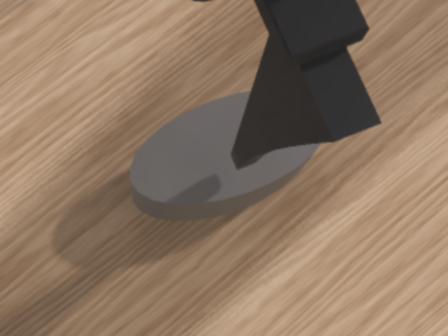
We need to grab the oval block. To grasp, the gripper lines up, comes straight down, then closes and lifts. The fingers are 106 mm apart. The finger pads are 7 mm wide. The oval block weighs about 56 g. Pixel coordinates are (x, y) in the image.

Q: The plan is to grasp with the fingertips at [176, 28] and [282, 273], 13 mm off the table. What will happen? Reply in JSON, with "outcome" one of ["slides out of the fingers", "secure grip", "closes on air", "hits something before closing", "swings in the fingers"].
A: {"outcome": "secure grip"}
